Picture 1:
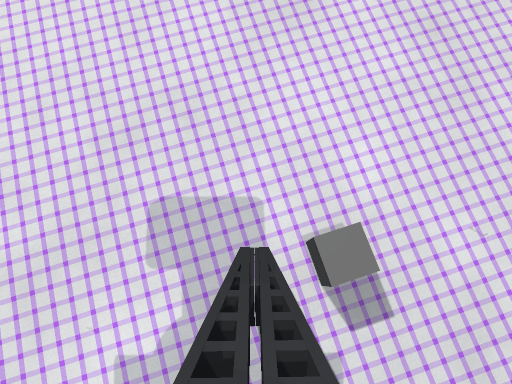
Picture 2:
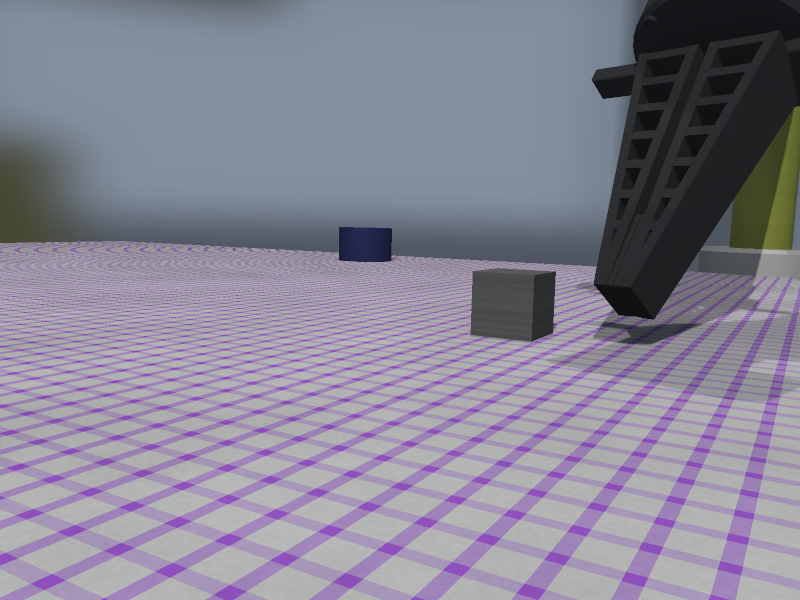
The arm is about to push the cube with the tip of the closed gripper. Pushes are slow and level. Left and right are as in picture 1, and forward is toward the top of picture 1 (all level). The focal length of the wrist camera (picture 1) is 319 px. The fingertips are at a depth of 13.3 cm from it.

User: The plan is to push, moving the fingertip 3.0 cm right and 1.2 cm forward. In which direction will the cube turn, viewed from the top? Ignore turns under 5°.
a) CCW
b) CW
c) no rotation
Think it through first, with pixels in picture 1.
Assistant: The push goes from (254, 265) to (323, 236).
In picture 1, it goes mostly right.
The center of mass is at (339, 255).
The push's line passes above the center of mass.
Pushing right, above the center of mass, turns it clockwise.
Answer: b
